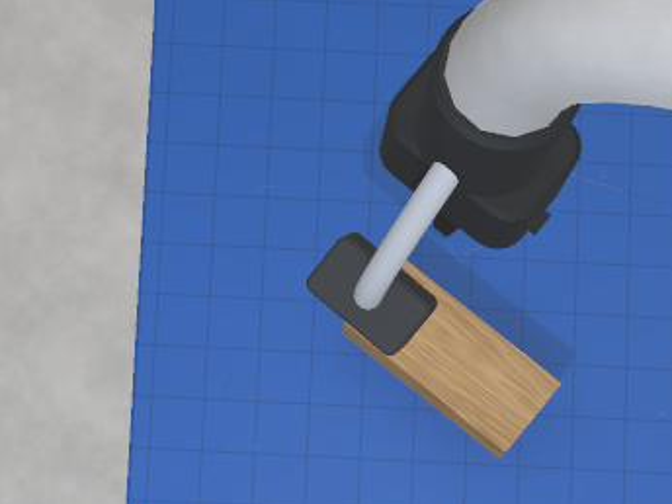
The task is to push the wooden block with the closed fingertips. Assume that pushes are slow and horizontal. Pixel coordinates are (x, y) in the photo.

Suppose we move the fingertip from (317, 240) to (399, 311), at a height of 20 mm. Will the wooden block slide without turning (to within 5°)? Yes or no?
Yes
